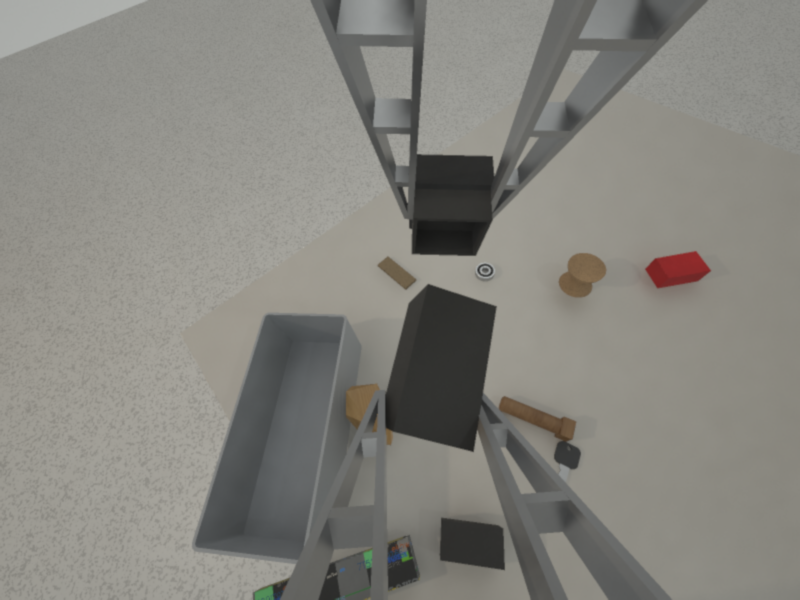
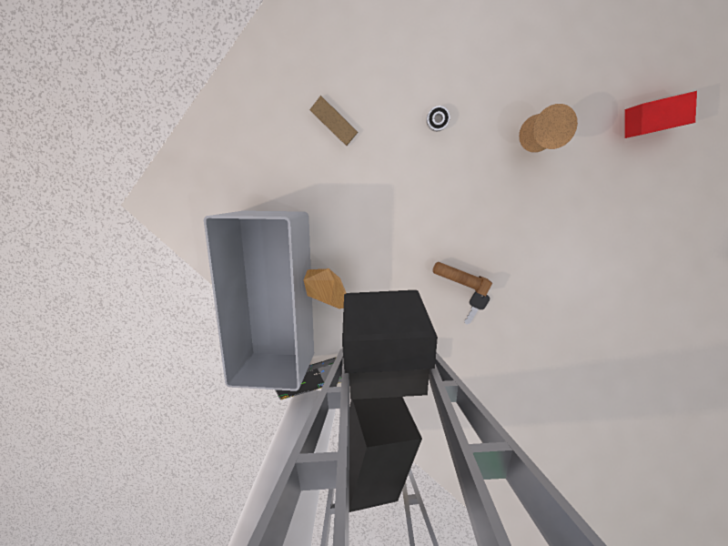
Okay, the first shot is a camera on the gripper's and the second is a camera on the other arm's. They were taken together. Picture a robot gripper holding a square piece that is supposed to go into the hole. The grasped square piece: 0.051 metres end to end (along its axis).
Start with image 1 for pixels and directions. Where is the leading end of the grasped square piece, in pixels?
[449, 304]

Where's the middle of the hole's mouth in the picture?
[447, 239]

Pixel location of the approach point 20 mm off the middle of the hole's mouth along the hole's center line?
[448, 281]

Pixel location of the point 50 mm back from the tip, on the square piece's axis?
[422, 432]

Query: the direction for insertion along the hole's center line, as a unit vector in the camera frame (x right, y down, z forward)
[0.03, -0.94, 0.33]

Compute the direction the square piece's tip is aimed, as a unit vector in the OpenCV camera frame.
[0.24, -0.92, 0.32]

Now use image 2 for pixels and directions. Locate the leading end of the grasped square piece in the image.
[385, 416]

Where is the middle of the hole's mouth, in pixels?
[385, 369]

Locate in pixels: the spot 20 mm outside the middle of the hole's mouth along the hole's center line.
[385, 401]

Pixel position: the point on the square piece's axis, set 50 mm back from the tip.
[366, 478]

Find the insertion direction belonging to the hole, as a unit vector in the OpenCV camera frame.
[-0.03, -0.90, -0.43]

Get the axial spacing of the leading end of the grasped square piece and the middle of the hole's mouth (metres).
0.0303 m

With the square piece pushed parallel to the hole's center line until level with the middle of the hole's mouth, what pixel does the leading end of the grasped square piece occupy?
[385, 369]

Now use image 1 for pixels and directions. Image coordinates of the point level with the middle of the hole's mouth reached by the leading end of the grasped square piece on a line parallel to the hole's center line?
[447, 239]

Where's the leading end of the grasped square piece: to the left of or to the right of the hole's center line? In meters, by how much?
0.0000 m

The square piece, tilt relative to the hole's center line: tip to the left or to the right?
Right

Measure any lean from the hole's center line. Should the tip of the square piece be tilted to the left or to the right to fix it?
The tip should be tilted to the left.

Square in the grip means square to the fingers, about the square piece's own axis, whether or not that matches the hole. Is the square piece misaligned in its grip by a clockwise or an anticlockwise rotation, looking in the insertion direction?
Clockwise

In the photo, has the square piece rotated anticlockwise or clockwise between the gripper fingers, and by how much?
It has rotated 14° clockwise between the fingers.

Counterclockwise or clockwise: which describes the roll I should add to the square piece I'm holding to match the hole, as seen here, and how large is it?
Counterclockwise, 14°.

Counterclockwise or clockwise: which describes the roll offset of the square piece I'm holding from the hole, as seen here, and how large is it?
Clockwise, 14°.

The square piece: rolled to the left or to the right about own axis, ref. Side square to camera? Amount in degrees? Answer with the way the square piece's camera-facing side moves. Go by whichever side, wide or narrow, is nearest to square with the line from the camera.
Right, 18°
